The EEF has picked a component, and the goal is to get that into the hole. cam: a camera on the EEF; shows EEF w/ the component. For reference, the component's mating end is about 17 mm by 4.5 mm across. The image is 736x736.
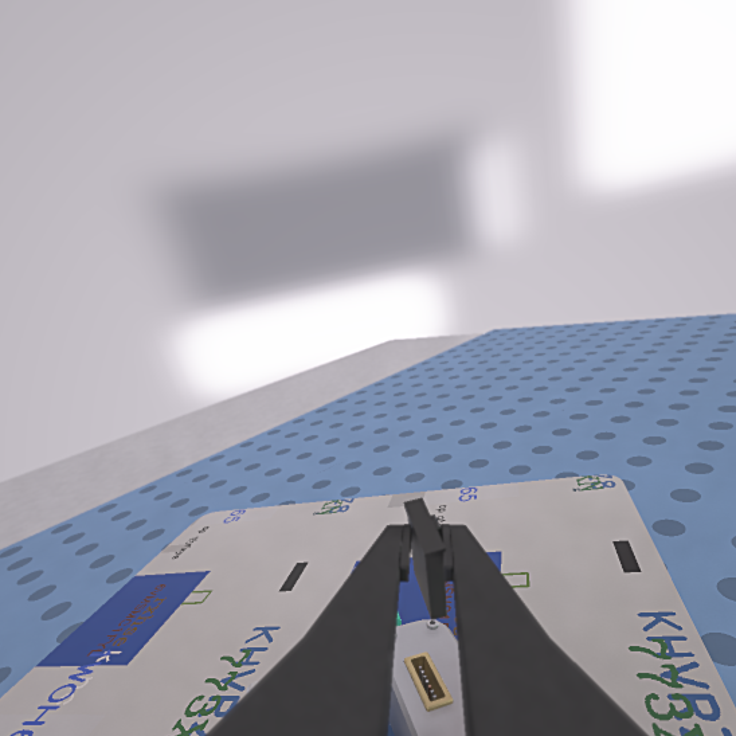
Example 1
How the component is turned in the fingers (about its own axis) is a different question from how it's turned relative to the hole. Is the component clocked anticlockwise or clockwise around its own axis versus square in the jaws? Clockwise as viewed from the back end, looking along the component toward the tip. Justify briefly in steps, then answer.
Across its tip, its midline runs from (422, 595) to (437, 590)
Square in the fingers, that would run from (421, 593) to (438, 592)
So it's rolled about 17° anticlockwise
Answer: Anticlockwise

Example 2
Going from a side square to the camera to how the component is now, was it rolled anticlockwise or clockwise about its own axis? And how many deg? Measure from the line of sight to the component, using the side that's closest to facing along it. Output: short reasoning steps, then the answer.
Across its tip, its midline runs from (422, 595) to (437, 590)
Square to the camera, that would run from (421, 594) to (438, 592)
So it's rolled about 13° anticlockwise
Answer: 13° anticlockwise

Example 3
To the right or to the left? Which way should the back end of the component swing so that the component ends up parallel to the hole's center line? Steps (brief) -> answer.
Tip at (430, 593)
20 mm back along its center line: (425, 543)
If it were straight, that would be at (430, 528)
The difference has a component of 4.9 px to the left
At about 3.91 px/mm, that's 4.9 / 3.91 = 1.3 mm
Its back end leans asin(1.3 / 20) = 4° that way, so its tip points to the right
Answer: Right

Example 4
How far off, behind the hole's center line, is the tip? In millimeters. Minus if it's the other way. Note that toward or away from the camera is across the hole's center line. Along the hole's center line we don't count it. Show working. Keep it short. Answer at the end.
Tip at (430, 593), hole at (427, 677)
Gap along the axis ≈ 31.3 mm
Pushed straight in, it lands at (429, 681)
Its miss has a component of 4.2 px toward the viewer
Scale that way ≈ 2.62 px/mm
Offset = 4.2 / 2.62 = 1.6 mm
Answer: -1.6

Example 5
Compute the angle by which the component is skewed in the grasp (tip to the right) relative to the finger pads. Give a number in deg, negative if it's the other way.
4

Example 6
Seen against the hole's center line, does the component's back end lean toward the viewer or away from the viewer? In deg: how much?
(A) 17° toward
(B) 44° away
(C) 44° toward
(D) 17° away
A

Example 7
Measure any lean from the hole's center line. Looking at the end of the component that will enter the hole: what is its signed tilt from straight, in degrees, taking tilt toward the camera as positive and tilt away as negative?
-17°

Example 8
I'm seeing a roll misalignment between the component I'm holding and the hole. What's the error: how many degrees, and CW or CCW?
5° CW

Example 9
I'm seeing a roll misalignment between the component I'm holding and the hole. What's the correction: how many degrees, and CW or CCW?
5° CCW

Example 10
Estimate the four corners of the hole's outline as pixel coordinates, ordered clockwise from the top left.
(410, 659), (424, 655), (446, 696), (430, 702)

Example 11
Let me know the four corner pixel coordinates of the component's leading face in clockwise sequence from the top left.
(413, 572), (428, 568), (447, 616), (431, 621)

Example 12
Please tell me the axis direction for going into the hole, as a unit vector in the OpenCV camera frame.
[0.00, 0.94, 0.34]

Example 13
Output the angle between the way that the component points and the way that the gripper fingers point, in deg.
73

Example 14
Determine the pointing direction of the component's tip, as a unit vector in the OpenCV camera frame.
[0.06, 0.80, 0.60]
